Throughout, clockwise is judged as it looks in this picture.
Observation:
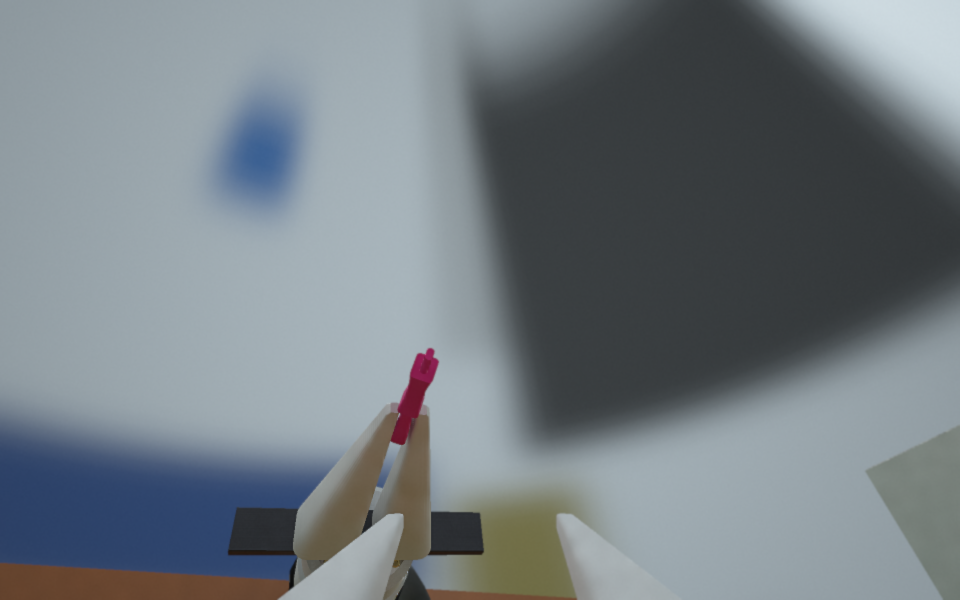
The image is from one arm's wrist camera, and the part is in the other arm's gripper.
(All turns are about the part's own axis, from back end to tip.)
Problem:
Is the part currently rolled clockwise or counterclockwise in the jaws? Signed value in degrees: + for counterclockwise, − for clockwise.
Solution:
-17.3
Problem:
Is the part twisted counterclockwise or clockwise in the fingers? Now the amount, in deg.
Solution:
Clockwise, 17.3°
